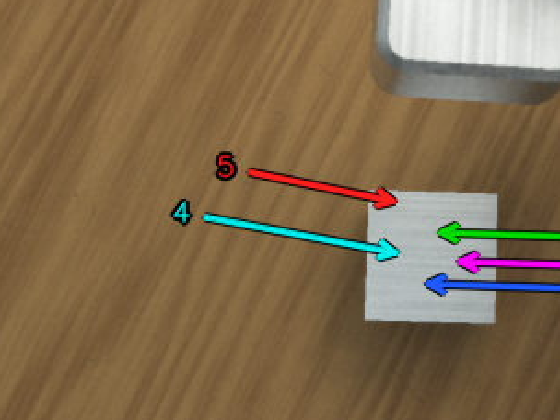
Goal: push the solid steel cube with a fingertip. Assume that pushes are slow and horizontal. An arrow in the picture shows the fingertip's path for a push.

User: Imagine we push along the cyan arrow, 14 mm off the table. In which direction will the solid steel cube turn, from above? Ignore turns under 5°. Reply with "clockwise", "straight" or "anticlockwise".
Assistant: straight
